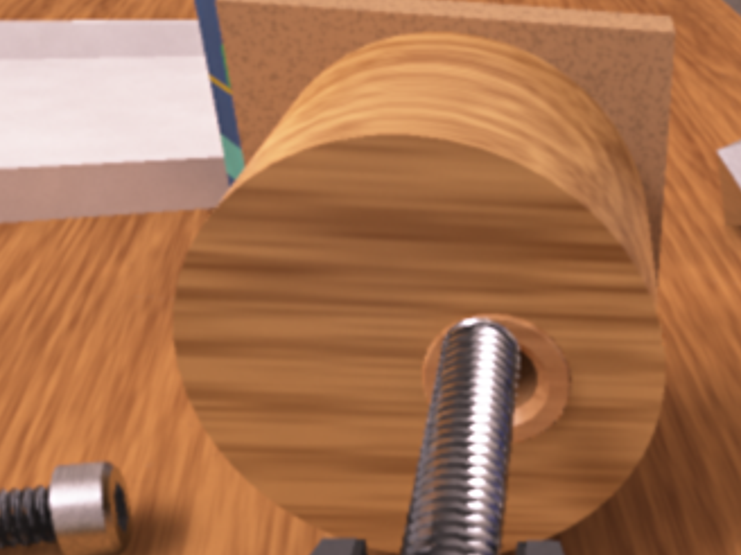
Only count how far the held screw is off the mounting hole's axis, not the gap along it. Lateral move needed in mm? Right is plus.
3.2 mm
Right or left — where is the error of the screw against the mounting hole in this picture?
Left
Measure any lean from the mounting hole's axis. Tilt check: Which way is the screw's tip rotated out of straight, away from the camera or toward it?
The tip is rotated 4° toward the camera.
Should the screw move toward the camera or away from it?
away
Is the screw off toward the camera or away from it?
toward
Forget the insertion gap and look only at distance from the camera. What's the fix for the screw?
Move it away from the camera.
